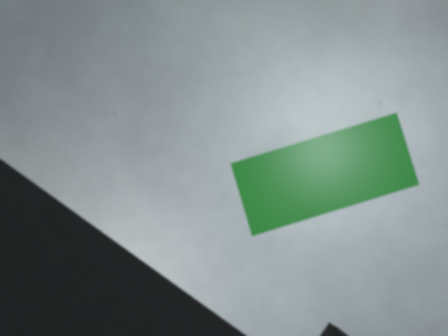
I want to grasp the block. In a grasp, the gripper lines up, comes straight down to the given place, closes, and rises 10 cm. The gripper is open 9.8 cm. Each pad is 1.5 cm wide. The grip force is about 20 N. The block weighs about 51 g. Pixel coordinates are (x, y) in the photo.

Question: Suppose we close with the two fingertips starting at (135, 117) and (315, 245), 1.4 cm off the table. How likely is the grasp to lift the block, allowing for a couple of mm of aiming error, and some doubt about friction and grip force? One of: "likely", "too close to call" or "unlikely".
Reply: unlikely
